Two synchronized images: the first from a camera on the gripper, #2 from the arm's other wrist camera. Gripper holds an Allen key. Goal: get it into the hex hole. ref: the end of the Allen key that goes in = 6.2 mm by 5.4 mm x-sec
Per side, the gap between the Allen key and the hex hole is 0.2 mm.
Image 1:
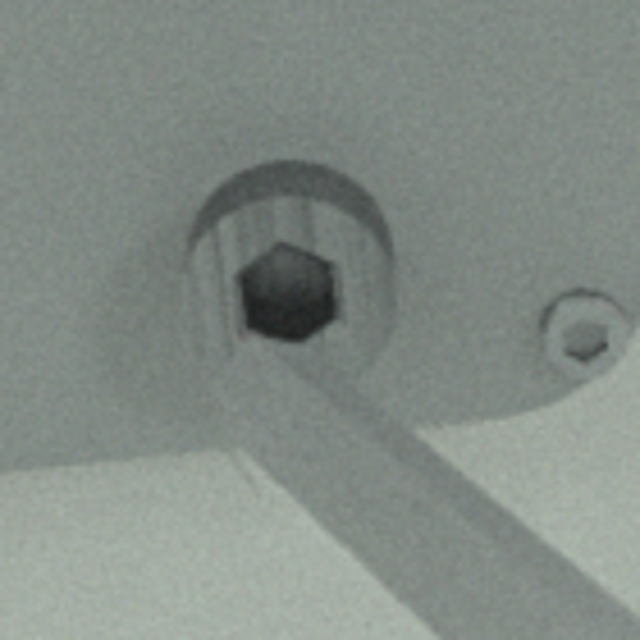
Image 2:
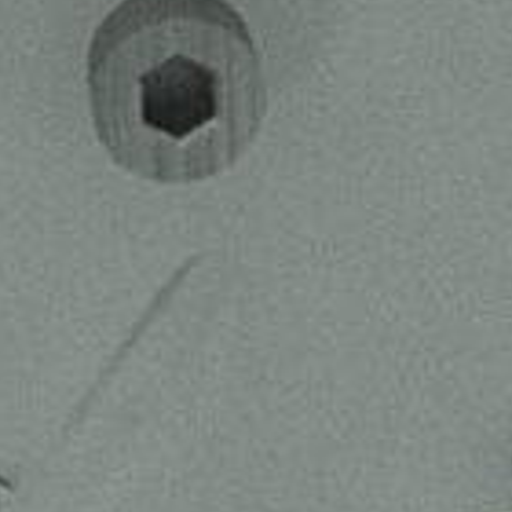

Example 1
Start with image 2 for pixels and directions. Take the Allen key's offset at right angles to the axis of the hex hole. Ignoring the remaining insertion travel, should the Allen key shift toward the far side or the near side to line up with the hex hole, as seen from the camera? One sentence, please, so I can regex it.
It should shift toward the near side.
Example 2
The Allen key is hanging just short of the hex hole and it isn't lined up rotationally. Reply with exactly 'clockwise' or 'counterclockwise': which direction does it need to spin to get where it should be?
clockwise
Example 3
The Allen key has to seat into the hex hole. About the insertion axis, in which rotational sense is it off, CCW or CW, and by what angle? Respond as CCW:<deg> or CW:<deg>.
CCW:8
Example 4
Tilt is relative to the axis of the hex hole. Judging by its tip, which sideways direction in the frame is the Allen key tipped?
Right
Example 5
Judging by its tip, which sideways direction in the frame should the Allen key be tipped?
Left
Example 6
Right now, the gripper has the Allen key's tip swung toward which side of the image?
Right
